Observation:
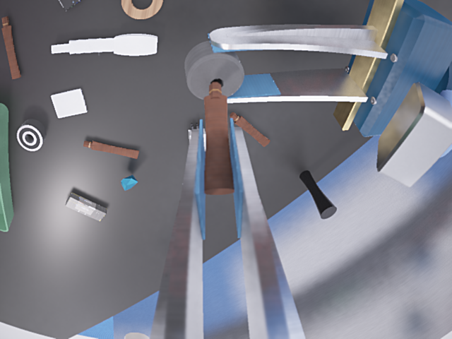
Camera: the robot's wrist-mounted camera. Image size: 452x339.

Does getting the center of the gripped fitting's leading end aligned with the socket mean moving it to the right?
yes
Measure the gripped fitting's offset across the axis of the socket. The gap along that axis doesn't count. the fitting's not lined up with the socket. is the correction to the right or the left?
to the right
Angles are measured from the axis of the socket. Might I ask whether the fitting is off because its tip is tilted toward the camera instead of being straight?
No
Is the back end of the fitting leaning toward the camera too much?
Yes
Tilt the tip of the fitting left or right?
Left
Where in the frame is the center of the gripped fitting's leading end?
[215, 86]
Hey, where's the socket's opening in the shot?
[217, 84]
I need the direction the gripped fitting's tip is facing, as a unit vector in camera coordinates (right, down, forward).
[-0.05, -0.80, 0.60]
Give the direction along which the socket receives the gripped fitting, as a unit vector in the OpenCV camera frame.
[-0.20, -0.81, 0.55]
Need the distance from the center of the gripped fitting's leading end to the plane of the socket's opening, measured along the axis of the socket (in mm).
2
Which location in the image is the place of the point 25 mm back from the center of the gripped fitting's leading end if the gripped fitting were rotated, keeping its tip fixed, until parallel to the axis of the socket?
[225, 121]
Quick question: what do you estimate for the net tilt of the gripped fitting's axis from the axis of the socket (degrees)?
9
